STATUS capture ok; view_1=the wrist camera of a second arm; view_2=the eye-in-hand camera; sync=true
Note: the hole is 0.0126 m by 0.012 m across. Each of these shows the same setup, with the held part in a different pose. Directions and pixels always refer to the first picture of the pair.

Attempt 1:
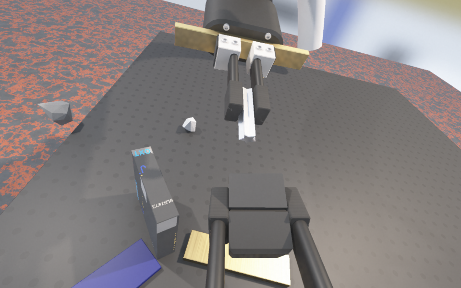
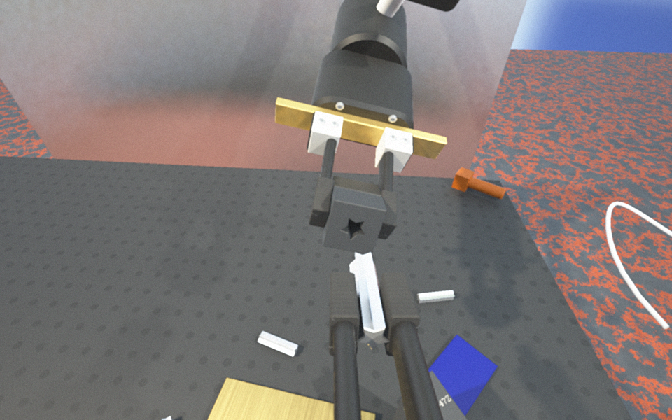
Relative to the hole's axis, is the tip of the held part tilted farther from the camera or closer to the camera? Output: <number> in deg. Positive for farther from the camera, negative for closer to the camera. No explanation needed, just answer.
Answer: 0.0
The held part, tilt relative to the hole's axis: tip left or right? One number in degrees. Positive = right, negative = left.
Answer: 0.0
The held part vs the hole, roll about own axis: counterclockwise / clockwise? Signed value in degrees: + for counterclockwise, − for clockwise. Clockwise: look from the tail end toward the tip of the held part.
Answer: 12.0
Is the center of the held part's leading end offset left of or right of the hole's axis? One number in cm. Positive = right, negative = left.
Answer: -0.1
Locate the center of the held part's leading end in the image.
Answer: (248, 139)
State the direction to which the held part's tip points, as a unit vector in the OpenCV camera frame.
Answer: [0.00, 0.85, -0.53]
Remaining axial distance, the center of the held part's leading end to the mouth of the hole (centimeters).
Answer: 2.8 cm

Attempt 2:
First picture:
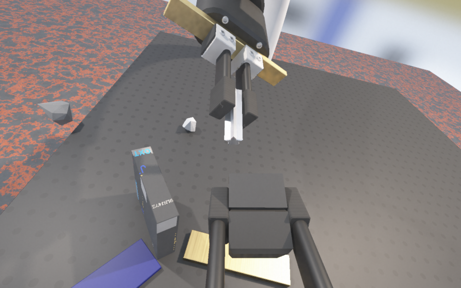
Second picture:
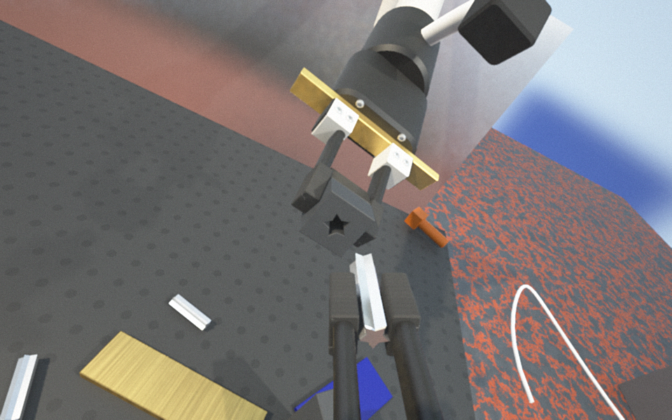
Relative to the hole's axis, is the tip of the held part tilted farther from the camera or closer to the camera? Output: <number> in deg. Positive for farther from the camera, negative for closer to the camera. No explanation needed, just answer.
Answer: 1.3
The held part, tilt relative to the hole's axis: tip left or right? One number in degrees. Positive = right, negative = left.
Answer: -0.8
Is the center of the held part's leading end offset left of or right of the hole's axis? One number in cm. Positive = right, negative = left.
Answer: -1.0
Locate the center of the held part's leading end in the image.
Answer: (233, 141)
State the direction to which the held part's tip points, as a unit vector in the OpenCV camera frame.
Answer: [-0.01, 0.86, -0.51]
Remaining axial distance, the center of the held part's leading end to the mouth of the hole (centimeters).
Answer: 2.4 cm

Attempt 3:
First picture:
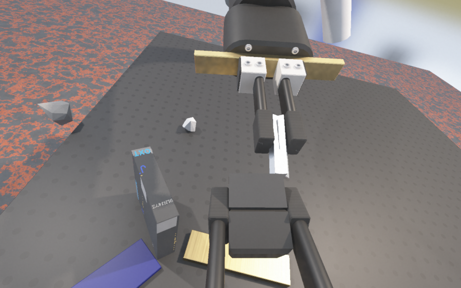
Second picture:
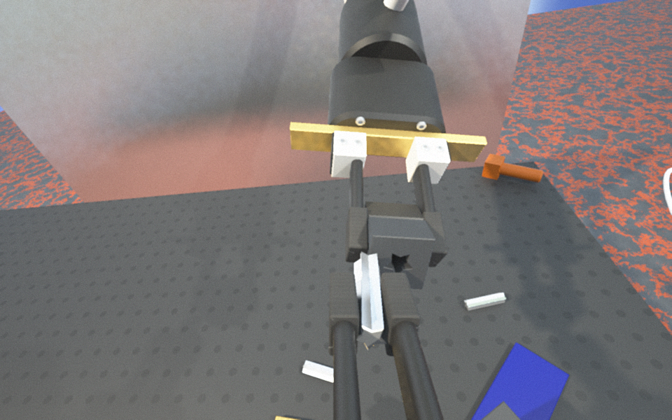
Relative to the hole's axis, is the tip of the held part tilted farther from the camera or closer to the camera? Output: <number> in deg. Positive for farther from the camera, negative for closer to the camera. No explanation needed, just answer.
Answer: -0.8
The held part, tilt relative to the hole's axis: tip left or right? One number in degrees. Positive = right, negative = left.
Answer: -4.2
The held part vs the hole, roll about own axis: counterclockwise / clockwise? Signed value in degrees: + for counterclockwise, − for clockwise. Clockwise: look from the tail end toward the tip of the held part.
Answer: -1.6
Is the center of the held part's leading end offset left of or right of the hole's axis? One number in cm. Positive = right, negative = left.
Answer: 1.5
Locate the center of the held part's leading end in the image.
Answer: (280, 177)
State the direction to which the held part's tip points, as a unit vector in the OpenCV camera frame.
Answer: [-0.07, 0.85, -0.53]
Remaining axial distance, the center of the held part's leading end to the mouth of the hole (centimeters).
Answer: 0.3 cm

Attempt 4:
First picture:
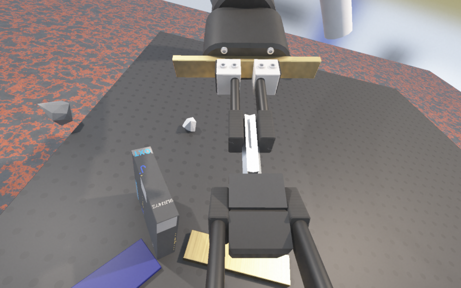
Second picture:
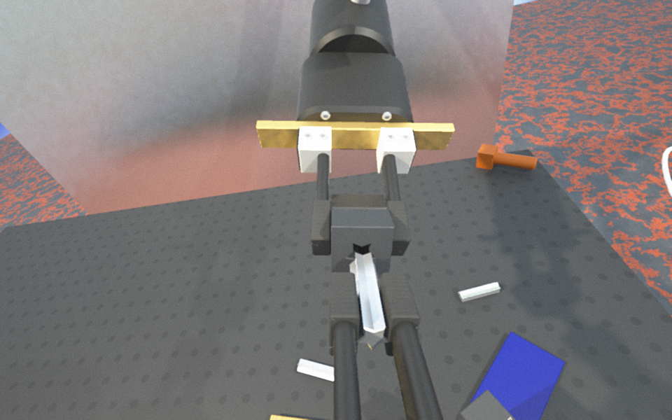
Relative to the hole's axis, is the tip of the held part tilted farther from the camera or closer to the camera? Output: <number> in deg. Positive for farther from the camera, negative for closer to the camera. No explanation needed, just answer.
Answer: 0.0
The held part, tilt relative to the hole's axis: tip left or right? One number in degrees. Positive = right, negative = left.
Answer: 0.0
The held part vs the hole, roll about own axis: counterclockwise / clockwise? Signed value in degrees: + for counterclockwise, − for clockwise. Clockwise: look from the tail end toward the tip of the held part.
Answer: 0.0
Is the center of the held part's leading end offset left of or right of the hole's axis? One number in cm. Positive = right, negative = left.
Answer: 0.0
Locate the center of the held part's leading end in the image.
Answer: (252, 175)
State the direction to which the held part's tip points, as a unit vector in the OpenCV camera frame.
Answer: [0.00, 0.85, -0.53]
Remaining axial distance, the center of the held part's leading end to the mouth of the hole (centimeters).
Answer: 0.5 cm

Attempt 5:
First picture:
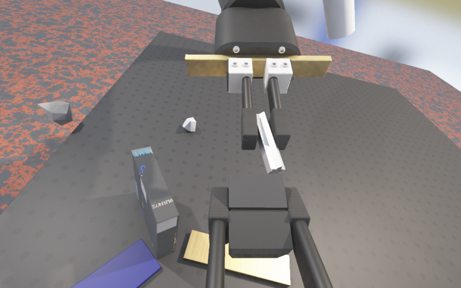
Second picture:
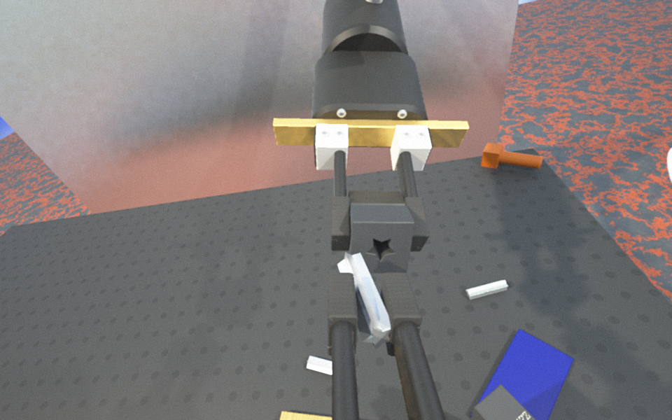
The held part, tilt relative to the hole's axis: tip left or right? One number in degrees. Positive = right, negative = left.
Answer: 10.0
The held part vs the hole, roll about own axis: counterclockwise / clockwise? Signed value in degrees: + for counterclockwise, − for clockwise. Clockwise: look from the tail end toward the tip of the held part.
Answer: -9.5
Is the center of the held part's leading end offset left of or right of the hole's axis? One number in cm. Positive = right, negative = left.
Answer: 1.4
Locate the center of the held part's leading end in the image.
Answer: (276, 171)
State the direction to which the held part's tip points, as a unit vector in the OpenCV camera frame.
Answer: [0.18, 0.83, -0.52]
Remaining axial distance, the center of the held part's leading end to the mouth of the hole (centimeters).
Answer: 0.8 cm

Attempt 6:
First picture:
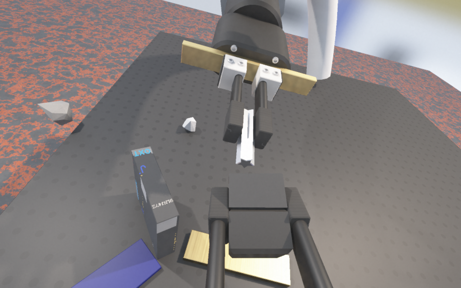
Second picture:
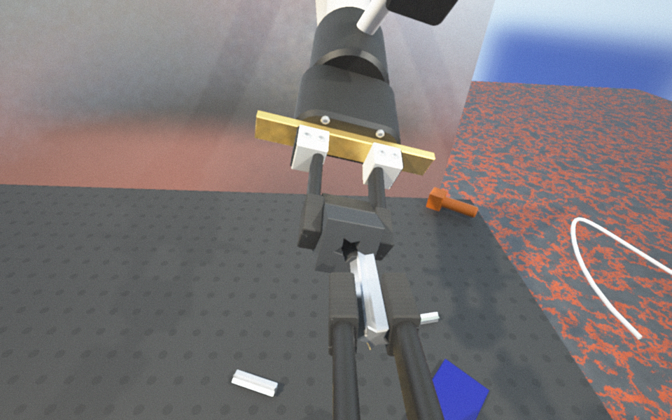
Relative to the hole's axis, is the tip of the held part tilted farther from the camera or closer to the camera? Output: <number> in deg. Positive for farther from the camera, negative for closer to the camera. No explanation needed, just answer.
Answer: -6.0
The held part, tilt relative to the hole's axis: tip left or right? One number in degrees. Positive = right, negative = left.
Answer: -3.9
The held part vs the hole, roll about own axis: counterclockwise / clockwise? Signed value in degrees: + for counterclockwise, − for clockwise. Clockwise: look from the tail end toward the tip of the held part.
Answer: 3.3
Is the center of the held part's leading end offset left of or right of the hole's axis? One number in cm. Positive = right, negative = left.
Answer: -0.4
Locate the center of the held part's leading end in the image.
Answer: (245, 163)
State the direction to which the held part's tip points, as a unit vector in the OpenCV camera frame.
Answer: [-0.08, 0.79, -0.61]
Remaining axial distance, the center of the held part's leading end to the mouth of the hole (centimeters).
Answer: 1.1 cm
